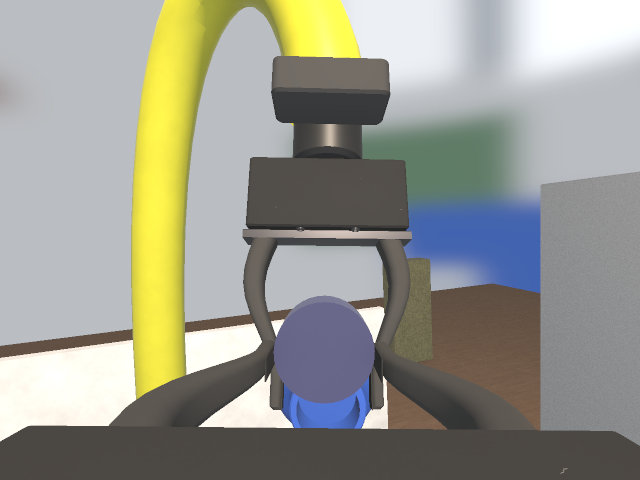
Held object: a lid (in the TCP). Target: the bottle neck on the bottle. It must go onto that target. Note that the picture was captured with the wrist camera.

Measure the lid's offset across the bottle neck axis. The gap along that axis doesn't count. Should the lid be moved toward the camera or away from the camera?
away from the camera
